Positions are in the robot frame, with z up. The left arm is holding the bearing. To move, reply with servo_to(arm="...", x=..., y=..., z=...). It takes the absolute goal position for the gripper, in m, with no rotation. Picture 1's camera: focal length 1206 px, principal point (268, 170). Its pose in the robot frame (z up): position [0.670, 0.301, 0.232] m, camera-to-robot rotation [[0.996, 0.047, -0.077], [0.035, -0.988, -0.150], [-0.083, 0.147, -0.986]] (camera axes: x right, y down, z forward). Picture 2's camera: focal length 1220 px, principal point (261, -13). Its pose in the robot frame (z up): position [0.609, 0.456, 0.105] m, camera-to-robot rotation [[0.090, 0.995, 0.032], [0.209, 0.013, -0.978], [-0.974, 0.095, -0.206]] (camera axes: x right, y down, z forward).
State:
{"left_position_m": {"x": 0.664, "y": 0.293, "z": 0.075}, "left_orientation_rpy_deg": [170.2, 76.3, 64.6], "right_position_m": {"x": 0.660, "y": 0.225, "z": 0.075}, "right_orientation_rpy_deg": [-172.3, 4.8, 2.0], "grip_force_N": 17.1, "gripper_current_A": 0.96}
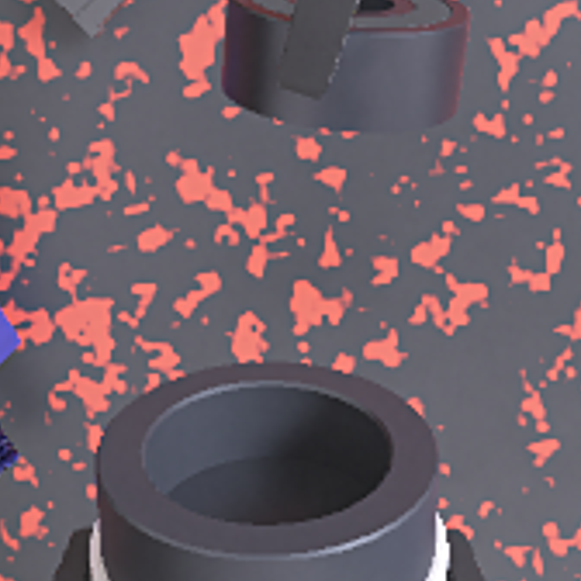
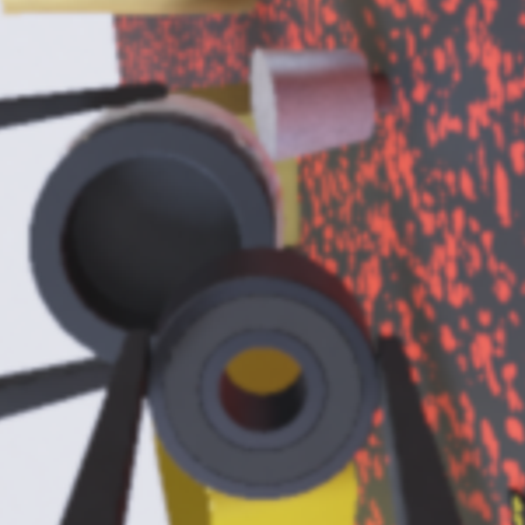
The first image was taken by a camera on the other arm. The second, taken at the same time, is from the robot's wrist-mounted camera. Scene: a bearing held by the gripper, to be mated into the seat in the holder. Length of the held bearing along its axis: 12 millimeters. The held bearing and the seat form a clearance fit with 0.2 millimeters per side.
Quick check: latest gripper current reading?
0.96 A
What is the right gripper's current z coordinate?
0.075 m
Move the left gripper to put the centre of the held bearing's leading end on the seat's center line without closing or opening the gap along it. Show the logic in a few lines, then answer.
Now at {"x": 0.664, "y": 0.293, "z": 0.075}
Move by {"x": -0.008, "y": -0.004, "z": 0.019}
x: 0.664 - 0.008 = 0.656
y: 0.293 - 0.004 = 0.289
z: 0.075 + 0.019 = 0.094
So: servo_to(arm="left", x=0.656, y=0.289, z=0.094)
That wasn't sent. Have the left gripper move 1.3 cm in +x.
servo_to(arm="left", x=0.677, y=0.293, z=0.075)
